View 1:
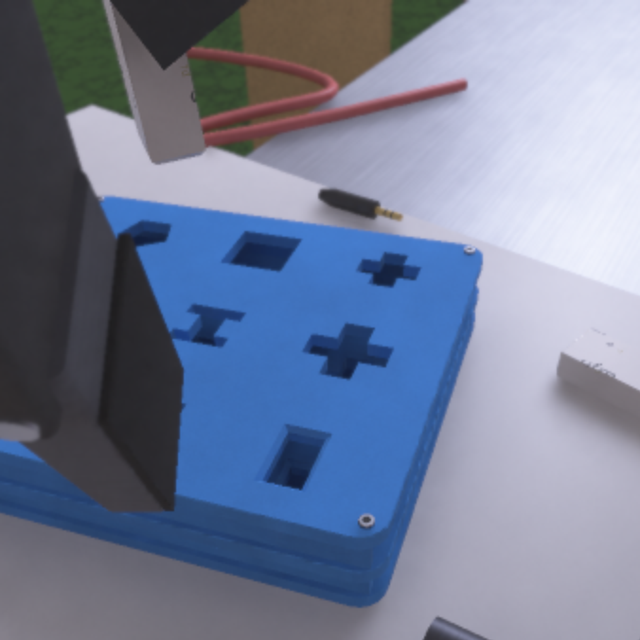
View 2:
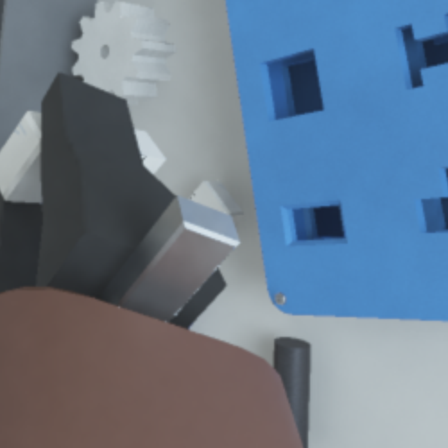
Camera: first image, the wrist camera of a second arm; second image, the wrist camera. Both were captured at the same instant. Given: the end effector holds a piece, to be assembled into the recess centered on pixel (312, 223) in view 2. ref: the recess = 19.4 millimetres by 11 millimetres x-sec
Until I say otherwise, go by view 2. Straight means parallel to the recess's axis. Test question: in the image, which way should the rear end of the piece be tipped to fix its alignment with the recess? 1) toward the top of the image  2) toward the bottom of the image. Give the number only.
2
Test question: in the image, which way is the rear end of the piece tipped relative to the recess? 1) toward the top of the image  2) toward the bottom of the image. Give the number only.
1
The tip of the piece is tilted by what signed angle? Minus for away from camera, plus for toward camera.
-3°
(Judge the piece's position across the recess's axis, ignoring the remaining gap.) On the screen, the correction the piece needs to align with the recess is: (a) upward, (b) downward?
(b) downward
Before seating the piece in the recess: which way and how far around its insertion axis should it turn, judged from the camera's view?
clockwise 37°
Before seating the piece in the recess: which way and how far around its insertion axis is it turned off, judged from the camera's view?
counterclockwise 37°
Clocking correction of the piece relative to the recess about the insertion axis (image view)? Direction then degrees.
CW 37 deg
